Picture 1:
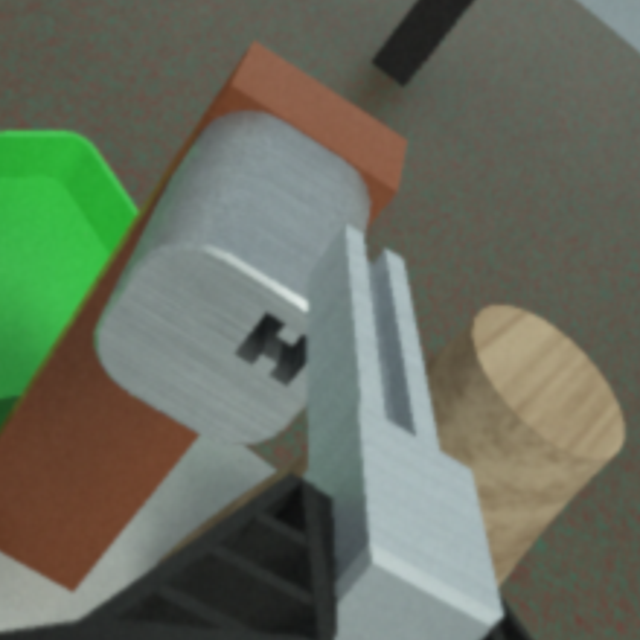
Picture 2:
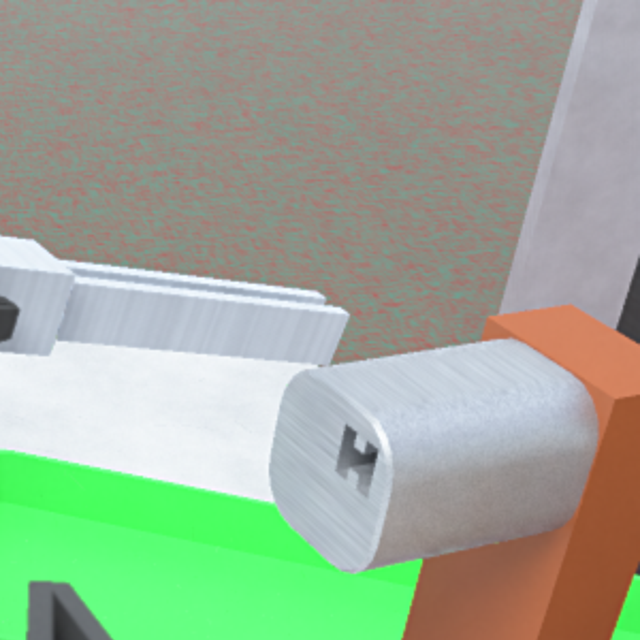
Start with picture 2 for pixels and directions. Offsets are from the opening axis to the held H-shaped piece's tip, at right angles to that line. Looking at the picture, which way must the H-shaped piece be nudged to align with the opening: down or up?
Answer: Down
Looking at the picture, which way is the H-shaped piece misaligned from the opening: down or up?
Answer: Up
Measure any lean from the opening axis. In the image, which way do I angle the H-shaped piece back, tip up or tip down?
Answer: Tip up
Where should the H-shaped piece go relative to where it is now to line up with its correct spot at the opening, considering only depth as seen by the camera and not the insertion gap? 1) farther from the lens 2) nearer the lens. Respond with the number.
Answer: 1
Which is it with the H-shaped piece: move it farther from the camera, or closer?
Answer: Move it farther from the camera, 15 mm.
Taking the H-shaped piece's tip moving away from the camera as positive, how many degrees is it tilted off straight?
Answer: 8.9°
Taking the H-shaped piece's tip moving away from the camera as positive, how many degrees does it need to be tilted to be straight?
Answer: -8.9°
